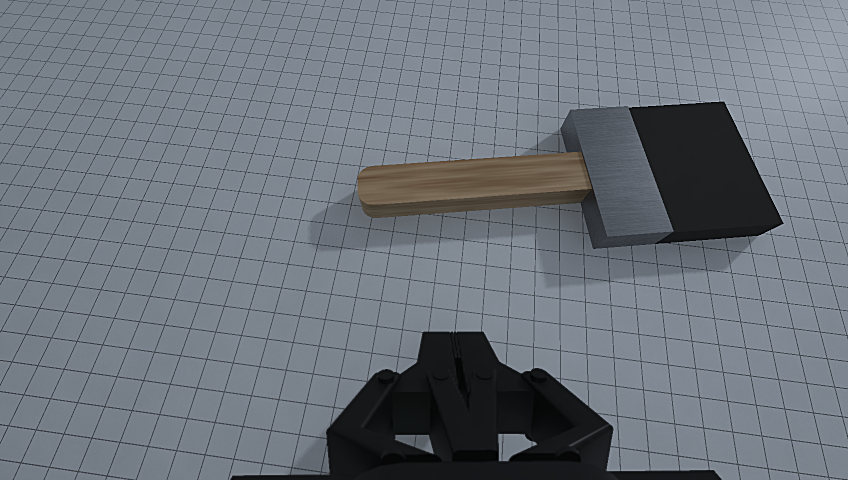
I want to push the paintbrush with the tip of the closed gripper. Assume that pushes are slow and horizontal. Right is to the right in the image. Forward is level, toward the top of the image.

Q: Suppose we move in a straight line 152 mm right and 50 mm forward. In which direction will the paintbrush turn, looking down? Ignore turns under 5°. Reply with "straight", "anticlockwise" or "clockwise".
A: straight
